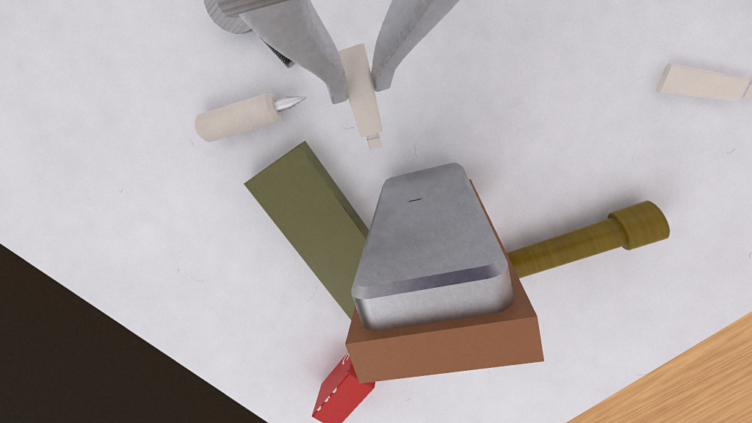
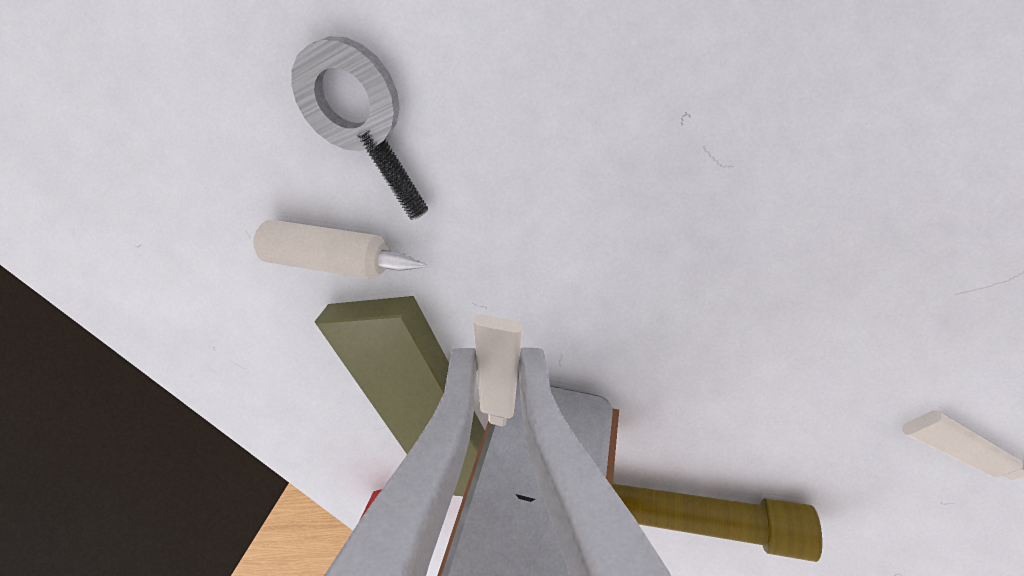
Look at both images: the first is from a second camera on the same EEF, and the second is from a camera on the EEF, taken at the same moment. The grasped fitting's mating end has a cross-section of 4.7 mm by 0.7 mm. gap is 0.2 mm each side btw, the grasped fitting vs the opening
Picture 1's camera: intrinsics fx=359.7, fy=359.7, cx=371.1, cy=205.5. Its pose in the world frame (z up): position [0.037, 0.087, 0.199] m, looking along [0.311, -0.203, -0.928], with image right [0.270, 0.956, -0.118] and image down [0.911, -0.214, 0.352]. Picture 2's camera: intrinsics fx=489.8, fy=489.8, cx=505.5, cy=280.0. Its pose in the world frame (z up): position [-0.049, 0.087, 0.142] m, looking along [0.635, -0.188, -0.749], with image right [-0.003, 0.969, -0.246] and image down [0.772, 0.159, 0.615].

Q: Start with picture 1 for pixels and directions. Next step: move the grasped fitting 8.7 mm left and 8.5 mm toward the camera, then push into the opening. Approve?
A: Not yet. That move goes the wrong way. Swing the grasped fitting's rear end 2.7° toward the camera, pivoting on its tip. Move the grasped fitting 8.7 mm right and 8.5 mm toward the camera. Then guide it straight in.
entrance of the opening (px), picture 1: (414, 200)
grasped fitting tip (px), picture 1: (375, 148)
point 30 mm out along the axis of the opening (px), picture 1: (393, 115)
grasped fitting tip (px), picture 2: (496, 423)
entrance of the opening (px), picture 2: (525, 498)
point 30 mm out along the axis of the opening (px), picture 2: (529, 433)
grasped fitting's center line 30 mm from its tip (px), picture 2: (497, 338)
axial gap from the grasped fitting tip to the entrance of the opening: 19.8 mm
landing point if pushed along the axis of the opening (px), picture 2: (497, 465)
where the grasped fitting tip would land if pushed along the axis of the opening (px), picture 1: (389, 199)
